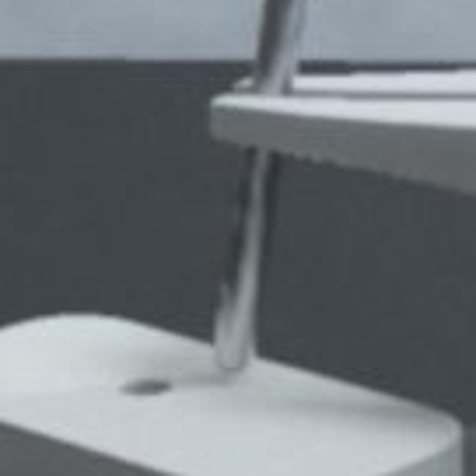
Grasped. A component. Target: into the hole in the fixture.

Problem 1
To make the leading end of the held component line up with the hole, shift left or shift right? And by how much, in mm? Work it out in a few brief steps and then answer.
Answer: Tip at (232, 366), hole at (145, 386)
Gap along the axis ≈ 1.8 mm
Pushed straight in, it lands at (232, 378)
Its miss has a component of 87.5 px right
Scale that way ≈ 7.26 px/mm
Offset = 87.5 / 7.26 = 12.1 mm
Answer: 12.1 mm left
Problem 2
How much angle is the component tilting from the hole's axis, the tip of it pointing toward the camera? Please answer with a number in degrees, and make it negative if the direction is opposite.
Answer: -4
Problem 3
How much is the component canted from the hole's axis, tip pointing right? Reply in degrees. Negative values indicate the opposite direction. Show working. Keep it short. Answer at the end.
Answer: Tip at (232, 366)
50 mm back along its center line: (281, 22)
If it were straight, that would be at (224, 13)
The difference has a component of 56.3 px right
At about 7.34 px/mm, that's 56.3 / 7.34 = 7.7 mm
Its back end leans asin(7.7 / 50) = 9° that way, so its tip points left
Answer: -9
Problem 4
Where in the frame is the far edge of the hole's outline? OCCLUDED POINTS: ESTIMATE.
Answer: (145, 377)
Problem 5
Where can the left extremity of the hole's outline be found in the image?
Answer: (118, 387)
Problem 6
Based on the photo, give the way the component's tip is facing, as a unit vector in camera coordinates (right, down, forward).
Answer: [-0.14, 0.97, 0.18]
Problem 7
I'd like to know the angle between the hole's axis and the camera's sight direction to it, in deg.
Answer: 71
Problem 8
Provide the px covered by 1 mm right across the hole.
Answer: 7.3
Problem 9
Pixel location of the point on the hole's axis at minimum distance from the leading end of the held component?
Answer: (144, 374)
